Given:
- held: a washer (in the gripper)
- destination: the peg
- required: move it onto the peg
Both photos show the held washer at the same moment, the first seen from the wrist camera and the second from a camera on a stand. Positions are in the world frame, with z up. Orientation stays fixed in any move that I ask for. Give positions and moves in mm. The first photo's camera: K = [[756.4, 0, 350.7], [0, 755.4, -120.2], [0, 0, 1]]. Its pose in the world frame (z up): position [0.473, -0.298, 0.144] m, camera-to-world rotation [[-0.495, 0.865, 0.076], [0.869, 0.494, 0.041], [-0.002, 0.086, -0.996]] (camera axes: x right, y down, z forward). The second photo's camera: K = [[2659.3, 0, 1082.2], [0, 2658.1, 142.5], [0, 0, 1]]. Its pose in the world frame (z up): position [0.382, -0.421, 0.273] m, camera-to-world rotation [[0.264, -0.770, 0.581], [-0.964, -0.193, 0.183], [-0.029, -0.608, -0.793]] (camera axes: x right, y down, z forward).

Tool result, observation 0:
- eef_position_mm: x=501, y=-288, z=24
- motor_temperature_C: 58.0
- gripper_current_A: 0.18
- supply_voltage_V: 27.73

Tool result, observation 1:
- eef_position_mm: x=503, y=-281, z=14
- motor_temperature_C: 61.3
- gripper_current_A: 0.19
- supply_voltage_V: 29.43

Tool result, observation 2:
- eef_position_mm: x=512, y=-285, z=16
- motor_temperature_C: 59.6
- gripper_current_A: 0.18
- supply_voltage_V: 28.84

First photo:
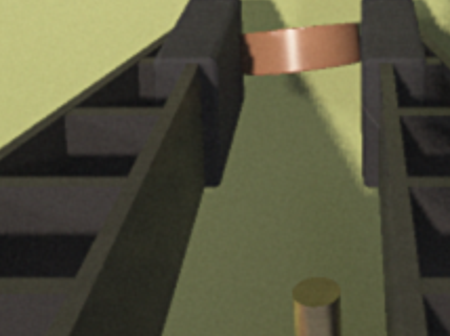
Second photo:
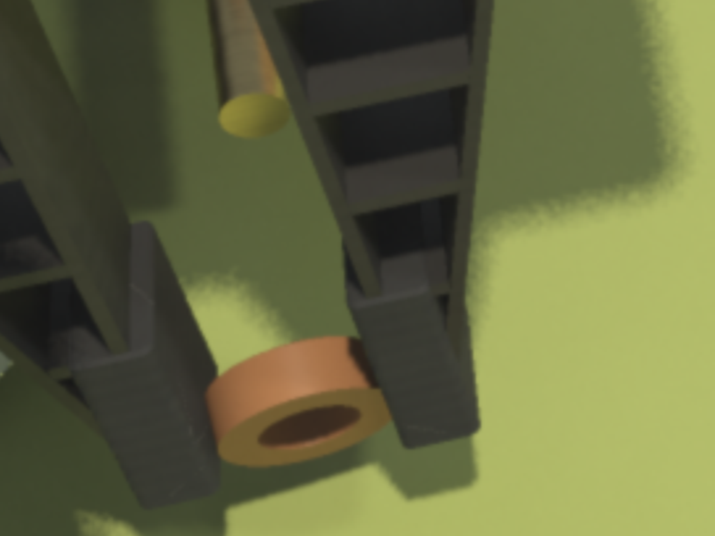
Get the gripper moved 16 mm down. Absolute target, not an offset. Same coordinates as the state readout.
x=512, y=-285, z=0

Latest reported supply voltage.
28.84 V

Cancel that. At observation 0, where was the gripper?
x=501, y=-288, z=24
